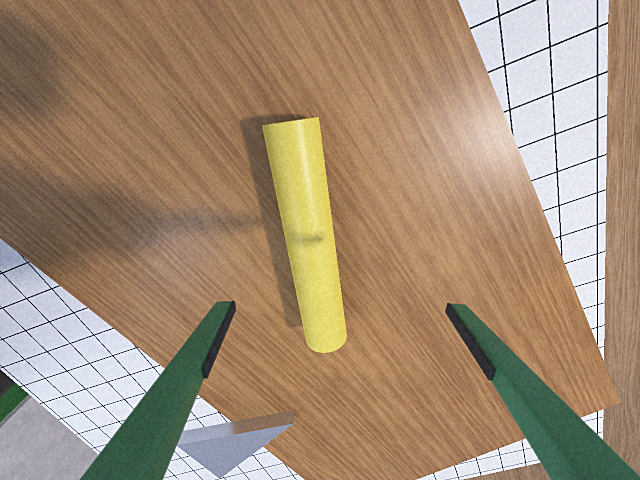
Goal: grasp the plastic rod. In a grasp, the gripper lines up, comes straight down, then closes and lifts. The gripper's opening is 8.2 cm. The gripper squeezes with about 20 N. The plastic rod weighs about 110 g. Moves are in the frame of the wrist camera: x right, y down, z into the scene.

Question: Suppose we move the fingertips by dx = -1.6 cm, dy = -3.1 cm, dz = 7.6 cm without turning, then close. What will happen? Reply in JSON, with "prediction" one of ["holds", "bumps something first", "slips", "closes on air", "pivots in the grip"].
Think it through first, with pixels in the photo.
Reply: Open fingertips: (245, 231) and (370, 233)
Their height above the table: 1.7 cm
Way in: clear.
The fingers overlap it by 1.5 cm from their tips.
Width at the pads: 3.2 cm
Once gripped, the pads press on it about 10° from head-on.
Weight: about 110 g
Center of mass: (311, 246), 1.1 cm horizontally from the middle of where it's gripped
The pads can hold that.
Answer: {"prediction": "holds"}

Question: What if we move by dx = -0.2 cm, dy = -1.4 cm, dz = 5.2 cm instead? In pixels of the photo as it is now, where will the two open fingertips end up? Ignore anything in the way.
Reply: (258, 259) and (401, 261)

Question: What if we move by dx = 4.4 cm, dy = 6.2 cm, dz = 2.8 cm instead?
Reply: (342, 419) and (509, 421)

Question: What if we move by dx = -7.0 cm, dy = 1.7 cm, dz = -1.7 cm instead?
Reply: (5, 368) and (256, 370)

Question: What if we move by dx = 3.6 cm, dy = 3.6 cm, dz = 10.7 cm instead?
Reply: (324, 320) and (431, 321)

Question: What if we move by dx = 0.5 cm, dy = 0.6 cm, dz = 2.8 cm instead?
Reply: (263, 304) and (431, 306)

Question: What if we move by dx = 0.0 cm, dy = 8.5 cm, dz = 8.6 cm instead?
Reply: (272, 400) and (391, 401)

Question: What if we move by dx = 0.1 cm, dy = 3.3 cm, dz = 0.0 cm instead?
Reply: (237, 389) and (447, 390)

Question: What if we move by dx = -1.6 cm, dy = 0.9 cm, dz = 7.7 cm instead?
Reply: (246, 291) and (370, 293)
